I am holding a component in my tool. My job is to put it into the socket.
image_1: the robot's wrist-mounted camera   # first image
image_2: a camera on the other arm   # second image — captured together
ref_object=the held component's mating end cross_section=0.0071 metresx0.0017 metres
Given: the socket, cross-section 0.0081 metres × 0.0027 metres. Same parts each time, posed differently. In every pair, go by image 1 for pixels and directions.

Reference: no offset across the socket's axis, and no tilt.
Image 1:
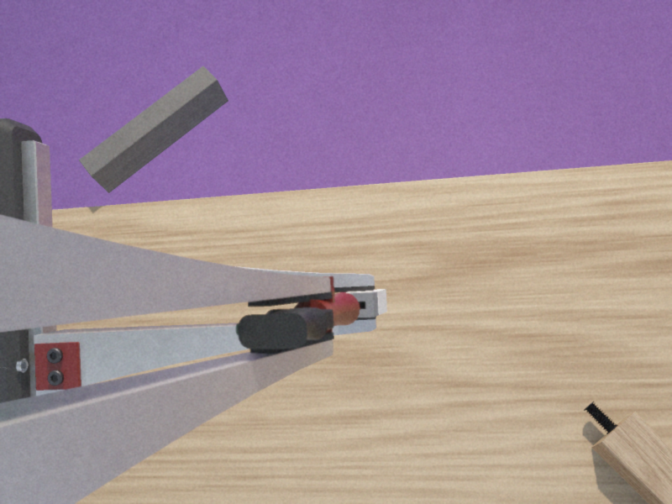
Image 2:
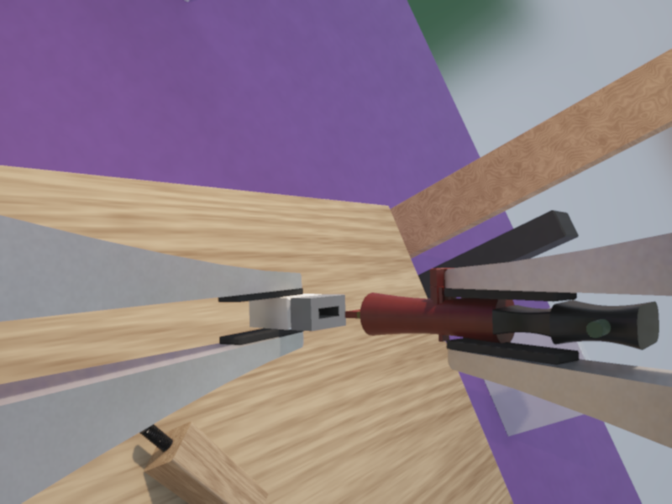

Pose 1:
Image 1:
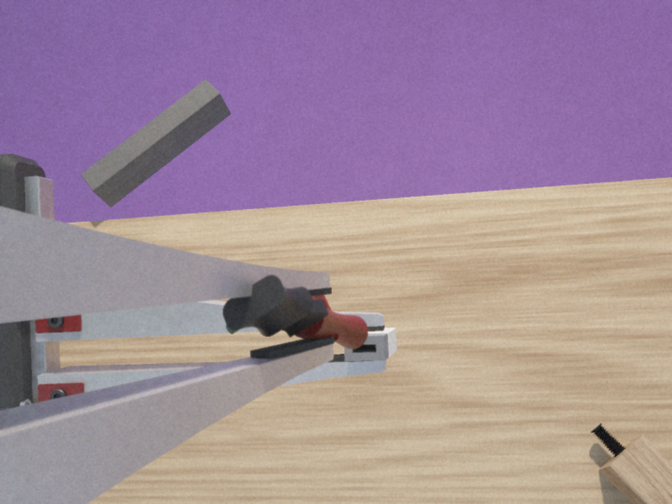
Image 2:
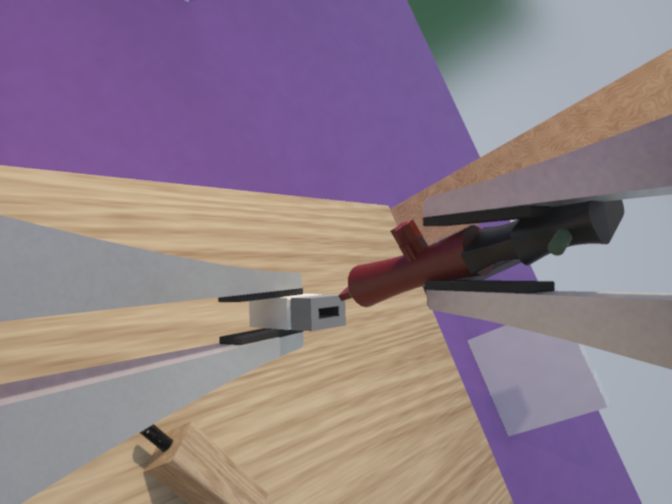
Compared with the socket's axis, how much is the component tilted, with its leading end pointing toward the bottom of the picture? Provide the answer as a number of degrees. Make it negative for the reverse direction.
13

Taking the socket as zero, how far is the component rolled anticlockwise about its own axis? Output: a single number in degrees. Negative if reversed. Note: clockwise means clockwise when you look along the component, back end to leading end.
28

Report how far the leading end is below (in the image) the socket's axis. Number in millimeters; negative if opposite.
-5.5

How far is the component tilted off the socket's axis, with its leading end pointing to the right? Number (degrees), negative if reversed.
8

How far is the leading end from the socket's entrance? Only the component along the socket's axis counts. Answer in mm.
6.1 mm

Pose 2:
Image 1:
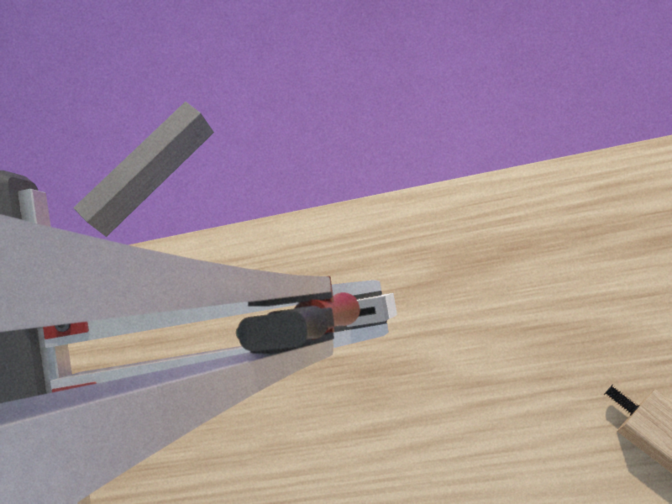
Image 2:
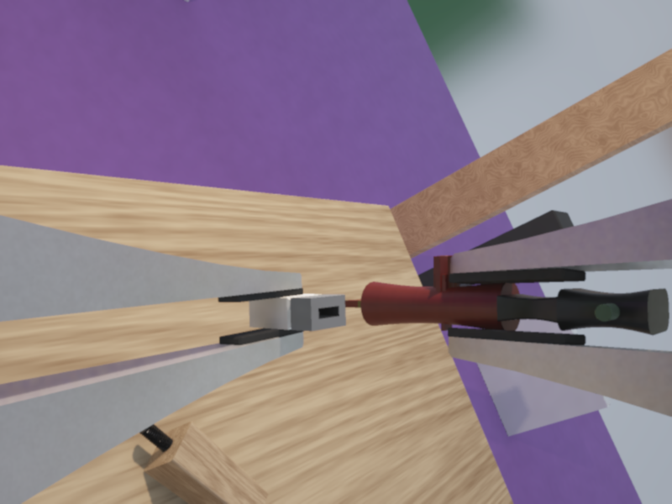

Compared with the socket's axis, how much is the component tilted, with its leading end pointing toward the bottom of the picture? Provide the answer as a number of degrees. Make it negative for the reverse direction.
0

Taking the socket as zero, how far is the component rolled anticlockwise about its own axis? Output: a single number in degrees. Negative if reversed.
-2

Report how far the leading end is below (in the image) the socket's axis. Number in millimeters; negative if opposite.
-2.3

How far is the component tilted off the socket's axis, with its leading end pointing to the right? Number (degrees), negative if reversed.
0

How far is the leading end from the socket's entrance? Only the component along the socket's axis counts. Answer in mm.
10.1 mm
